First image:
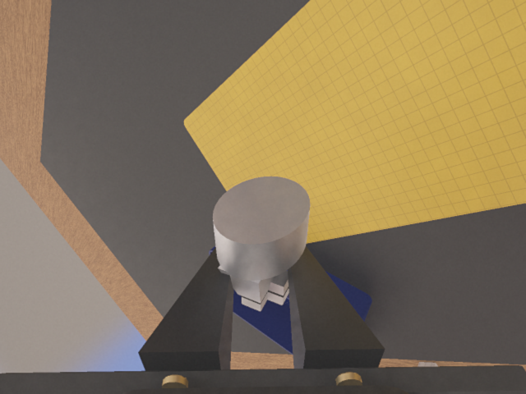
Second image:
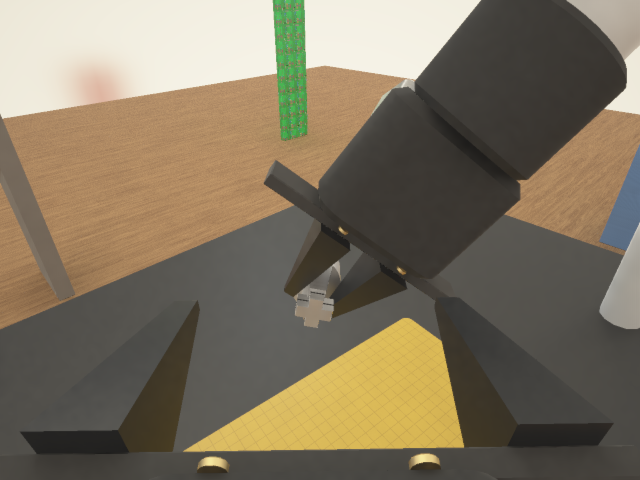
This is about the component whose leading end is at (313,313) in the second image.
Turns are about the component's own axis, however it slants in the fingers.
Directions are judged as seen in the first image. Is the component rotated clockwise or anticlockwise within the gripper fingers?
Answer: clockwise
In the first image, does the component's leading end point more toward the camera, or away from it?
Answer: away
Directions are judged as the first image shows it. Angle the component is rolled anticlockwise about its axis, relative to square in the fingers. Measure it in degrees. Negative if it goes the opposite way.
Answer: -26
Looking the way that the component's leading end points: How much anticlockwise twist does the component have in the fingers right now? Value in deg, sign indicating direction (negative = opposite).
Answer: -26
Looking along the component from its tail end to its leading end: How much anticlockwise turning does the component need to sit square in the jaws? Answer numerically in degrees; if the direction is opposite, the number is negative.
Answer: 26
